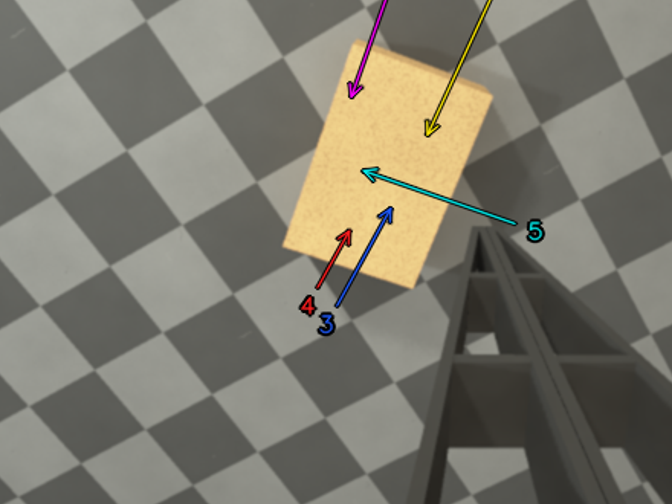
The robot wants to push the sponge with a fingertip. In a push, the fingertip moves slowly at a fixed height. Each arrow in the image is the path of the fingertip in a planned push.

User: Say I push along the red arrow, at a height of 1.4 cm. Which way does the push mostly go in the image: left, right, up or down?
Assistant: up

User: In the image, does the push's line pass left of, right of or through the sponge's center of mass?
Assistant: Through it

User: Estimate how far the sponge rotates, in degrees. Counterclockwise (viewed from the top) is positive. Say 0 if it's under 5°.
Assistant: 0
